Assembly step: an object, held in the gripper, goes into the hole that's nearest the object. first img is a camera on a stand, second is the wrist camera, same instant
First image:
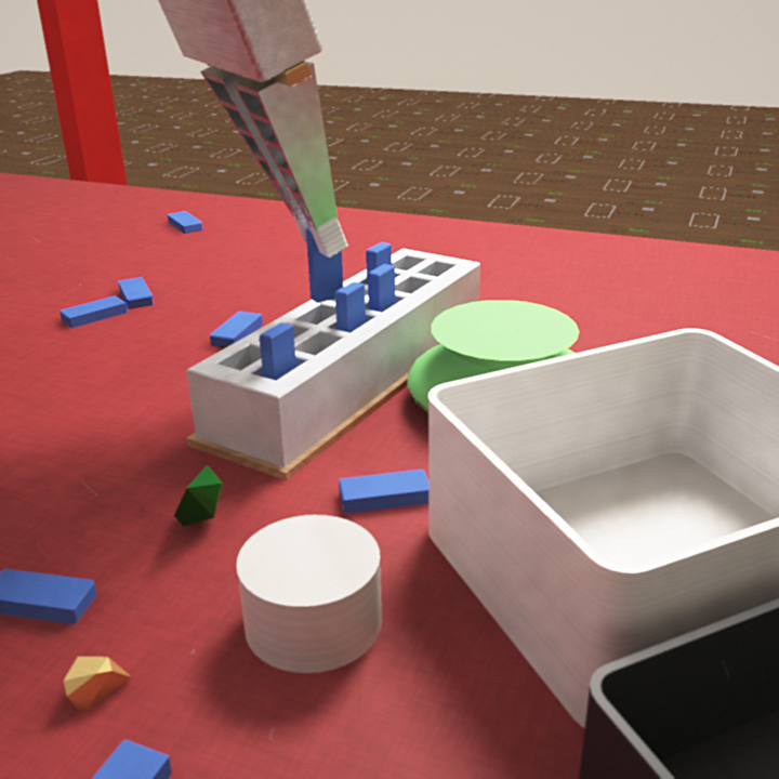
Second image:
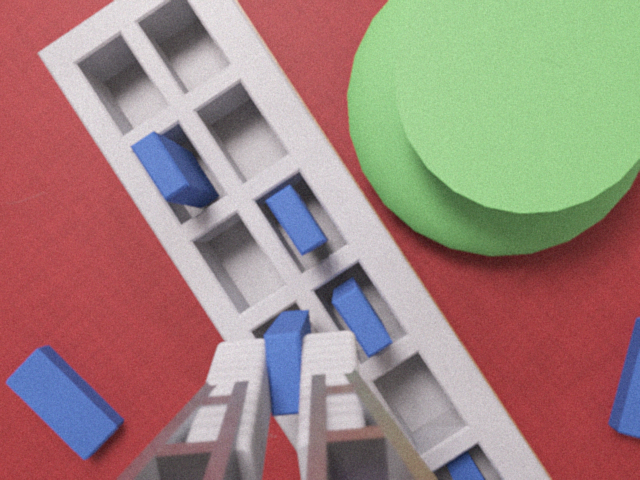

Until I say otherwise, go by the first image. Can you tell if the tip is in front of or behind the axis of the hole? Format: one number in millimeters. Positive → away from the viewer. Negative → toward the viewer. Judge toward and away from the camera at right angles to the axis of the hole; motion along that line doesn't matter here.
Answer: 0.7
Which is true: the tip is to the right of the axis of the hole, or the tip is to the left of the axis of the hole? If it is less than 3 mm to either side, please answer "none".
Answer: right
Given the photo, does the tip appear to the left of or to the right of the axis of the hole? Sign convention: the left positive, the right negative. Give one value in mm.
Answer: -4.7
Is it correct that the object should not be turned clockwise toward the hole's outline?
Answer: Yes
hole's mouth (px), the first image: [318, 313]
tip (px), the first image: [327, 298]
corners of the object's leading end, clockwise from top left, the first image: [312, 299], [337, 294], [342, 297], [317, 303]
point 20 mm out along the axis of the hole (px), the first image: [316, 275]
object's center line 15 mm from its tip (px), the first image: [325, 270]
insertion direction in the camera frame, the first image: [0.02, 0.88, 0.47]
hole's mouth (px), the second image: [297, 354]
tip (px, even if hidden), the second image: [298, 341]
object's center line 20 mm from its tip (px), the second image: [292, 357]
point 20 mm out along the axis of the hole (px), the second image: [290, 371]
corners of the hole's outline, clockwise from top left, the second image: [250, 332], [295, 302], [344, 376], [298, 405]
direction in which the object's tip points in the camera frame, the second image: [0.03, 0.00, 1.00]
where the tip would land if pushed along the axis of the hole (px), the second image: [300, 336]
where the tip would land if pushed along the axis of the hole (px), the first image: [328, 312]
